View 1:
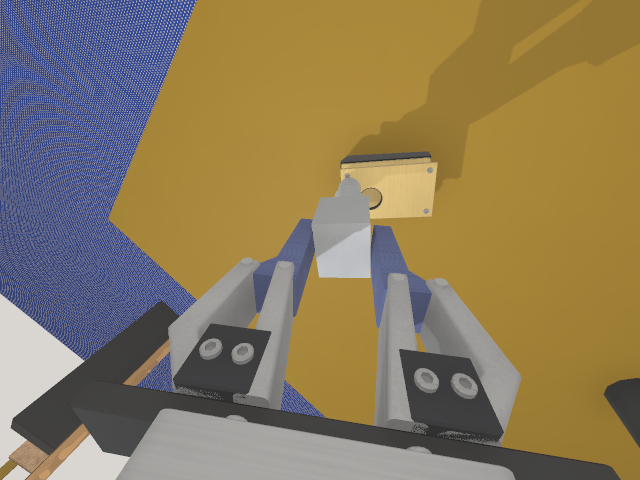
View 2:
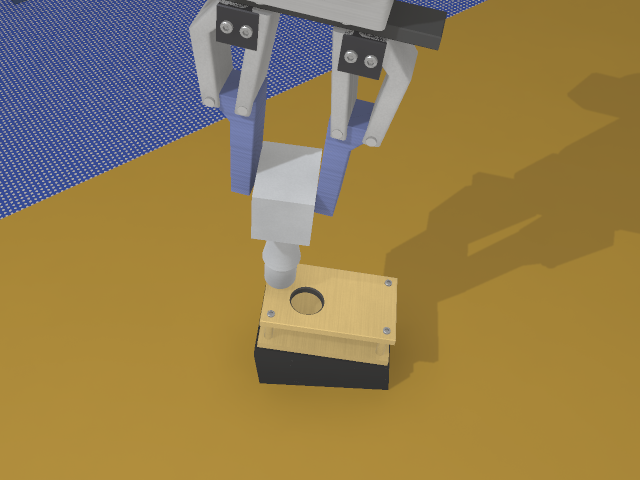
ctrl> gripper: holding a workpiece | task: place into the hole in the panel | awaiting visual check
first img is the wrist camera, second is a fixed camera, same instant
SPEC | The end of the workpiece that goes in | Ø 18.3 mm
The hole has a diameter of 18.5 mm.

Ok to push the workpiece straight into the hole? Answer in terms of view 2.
Not yet. Swing the workpiece's back end 6° further from the camera, pivoting on its tip. Shift the workpiece 17.6 mm to the right and 11.8 mm nearer to the camera. Then slide it straight in.
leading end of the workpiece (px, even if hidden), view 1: (349, 187)
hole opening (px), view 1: (370, 199)
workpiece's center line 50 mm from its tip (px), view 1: (346, 215)
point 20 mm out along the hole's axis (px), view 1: (371, 206)
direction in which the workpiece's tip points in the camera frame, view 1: [0.14, -0.54, 0.83]
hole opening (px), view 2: (307, 300)
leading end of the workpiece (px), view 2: (279, 276)
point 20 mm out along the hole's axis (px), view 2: (311, 278)
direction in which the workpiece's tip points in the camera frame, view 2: [-0.09, 0.58, 0.81]
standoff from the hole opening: 3.5 mm
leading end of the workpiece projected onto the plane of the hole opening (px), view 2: (279, 280)
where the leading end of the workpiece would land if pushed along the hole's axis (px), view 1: (349, 186)

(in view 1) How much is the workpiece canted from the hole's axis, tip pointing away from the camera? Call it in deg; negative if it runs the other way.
-6

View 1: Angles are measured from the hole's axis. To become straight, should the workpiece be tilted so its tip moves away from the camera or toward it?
It should be tilted so its tip moves away from the camera.
